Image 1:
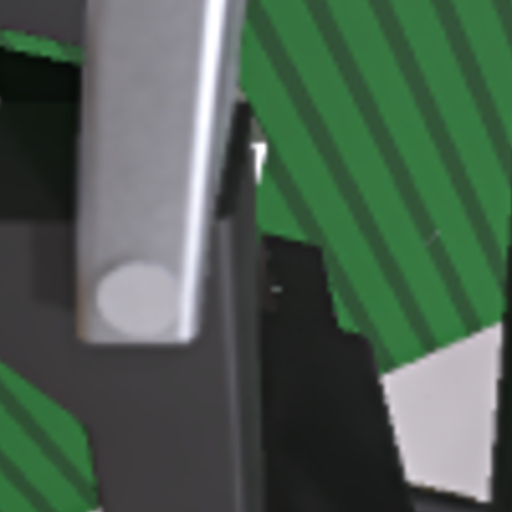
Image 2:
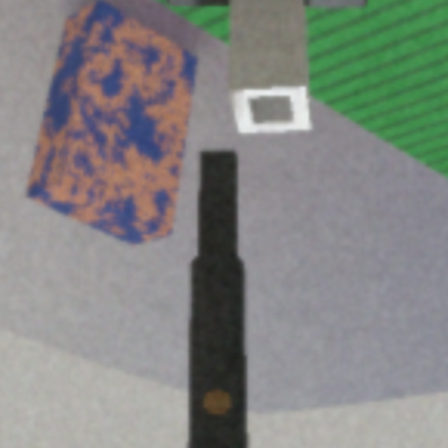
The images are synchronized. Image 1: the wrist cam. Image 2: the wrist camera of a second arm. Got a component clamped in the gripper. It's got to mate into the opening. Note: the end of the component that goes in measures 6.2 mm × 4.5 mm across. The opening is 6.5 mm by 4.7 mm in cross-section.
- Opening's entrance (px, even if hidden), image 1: (207, 177)
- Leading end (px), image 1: (284, 256)
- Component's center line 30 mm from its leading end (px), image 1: (321, 439)
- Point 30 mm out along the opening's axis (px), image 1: (288, 367)
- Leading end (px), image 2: (218, 164)
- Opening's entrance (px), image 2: (271, 110)
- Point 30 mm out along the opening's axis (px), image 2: (275, 371)
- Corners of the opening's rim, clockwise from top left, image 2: (247, 98), (289, 95), (294, 123), (253, 125)
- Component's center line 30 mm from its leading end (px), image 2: (218, 397)
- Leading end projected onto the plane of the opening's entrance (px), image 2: (218, 149)
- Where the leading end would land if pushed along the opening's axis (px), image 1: (279, 244)
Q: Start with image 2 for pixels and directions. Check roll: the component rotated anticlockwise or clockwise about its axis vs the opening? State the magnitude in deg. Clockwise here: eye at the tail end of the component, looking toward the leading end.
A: Clockwise, 7 degrees
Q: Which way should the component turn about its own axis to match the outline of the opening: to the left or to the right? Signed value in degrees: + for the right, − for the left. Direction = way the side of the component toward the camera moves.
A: -7
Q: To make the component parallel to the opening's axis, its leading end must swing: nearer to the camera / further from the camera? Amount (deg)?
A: Nearer, 10 degrees
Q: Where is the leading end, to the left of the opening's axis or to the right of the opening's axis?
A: Left
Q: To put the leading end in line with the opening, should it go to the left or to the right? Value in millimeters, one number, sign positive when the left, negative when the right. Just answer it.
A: -6
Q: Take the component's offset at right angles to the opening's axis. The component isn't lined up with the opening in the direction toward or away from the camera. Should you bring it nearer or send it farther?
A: Nearer
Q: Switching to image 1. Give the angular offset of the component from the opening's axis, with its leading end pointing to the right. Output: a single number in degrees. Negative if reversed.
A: 7
